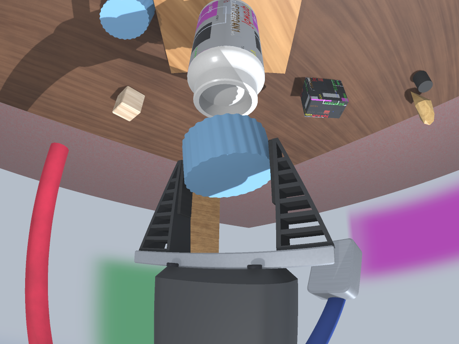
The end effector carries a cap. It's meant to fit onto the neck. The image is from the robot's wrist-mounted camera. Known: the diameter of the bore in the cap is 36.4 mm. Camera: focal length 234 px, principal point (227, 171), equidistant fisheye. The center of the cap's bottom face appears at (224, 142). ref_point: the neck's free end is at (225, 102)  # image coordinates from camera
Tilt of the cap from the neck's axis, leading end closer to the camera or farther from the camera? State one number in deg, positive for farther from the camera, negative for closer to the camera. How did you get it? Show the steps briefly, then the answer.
Leading end at (224, 142)
20 mm back along its center line: (230, 178)
If it were straight, that would be at (223, 180)
The difference has a component of 1.6 px closer to the camera
At about 0.82 px/mm, that's 1.6 / 0.82 = 2.0 mm
Its tail end leans asin(2.0 / 20) = 6° that way, so its leading end points farther from the camera
Answer: +6

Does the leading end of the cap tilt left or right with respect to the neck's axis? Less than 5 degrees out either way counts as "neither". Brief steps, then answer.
Leading end at (224, 142)
20 mm back along its center line: (230, 178)
If it were straight, that would be at (223, 180)
The difference has a component of 7.1 px right
At about 2.23 px/mm, that's 7.1 / 2.23 = 3.2 mm
Its tail end leans asin(3.2 / 20) = 9° that way, so its leading end points left
Answer: left
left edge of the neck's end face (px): (194, 102)
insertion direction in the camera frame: [0.01, -0.92, 0.40]
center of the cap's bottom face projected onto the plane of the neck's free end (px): (225, 102)
